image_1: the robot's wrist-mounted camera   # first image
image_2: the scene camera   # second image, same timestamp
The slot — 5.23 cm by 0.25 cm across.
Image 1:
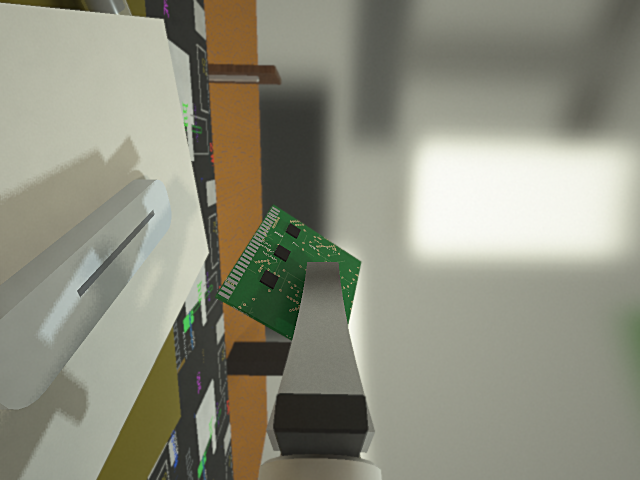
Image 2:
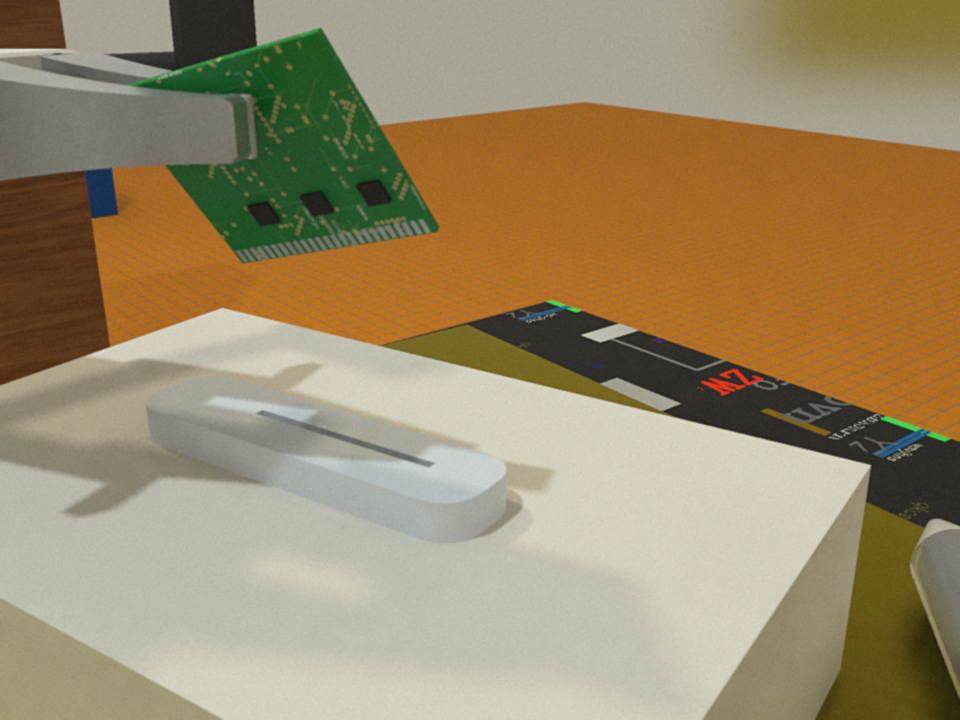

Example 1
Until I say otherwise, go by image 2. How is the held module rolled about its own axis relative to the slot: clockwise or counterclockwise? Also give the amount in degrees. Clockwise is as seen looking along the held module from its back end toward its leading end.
counterclockwise, 12 degrees

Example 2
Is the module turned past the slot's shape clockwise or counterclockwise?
counterclockwise

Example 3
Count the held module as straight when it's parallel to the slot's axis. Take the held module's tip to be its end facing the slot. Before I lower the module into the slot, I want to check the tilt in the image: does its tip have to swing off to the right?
No

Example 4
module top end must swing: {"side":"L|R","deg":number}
{"side":"R","deg":27}

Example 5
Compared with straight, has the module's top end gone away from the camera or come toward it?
Toward

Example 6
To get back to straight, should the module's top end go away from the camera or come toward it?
Away

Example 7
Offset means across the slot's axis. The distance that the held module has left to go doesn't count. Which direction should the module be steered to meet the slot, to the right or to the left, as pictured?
It should be steered to the left.

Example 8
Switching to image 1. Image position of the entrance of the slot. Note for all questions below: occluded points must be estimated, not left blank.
(123, 245)

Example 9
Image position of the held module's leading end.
(248, 243)

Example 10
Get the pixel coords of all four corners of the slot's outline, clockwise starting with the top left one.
(153, 209), (154, 214), (80, 297), (76, 290)

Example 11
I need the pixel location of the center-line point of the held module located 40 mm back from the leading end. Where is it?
(337, 297)

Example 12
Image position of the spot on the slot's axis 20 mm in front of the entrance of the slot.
(178, 246)

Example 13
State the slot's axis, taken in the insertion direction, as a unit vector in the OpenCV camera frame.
[-1.00, -0.02, -0.02]

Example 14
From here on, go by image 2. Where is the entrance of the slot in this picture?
(340, 436)

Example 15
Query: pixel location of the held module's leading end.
(336, 246)

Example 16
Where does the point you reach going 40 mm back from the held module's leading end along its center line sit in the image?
(229, 93)

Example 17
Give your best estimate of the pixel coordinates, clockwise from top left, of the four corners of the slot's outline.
(254, 413), (262, 409), (435, 463), (428, 467)

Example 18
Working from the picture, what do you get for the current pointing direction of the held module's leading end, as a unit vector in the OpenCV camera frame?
[0.41, 0.65, 0.64]

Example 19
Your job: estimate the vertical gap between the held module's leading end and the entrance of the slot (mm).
45 mm

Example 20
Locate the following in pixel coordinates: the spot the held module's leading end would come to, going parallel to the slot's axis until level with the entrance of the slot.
(347, 437)

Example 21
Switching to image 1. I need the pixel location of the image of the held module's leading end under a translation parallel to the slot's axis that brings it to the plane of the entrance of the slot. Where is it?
(124, 241)
